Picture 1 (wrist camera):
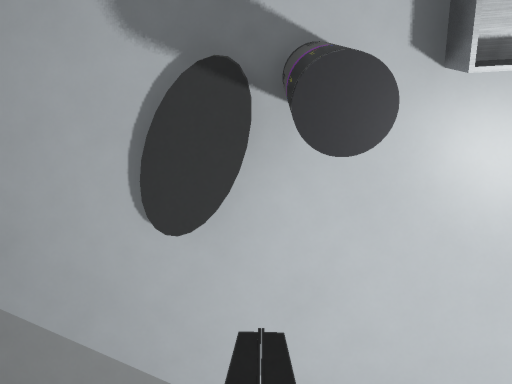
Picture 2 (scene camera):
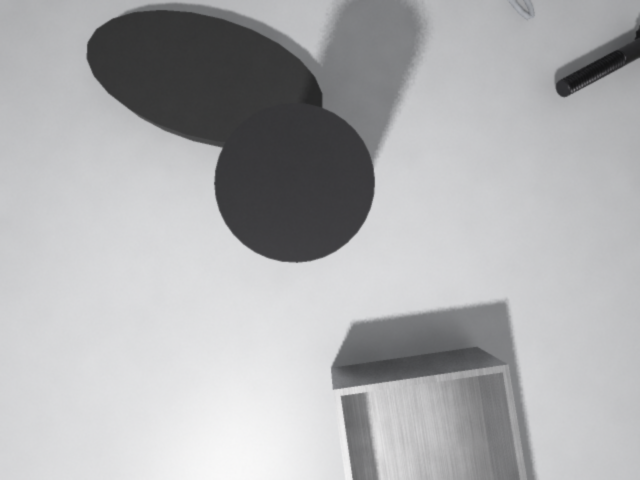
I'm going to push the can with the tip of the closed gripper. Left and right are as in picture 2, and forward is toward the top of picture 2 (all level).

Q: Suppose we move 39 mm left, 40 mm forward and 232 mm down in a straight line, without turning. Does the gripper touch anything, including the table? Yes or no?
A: No
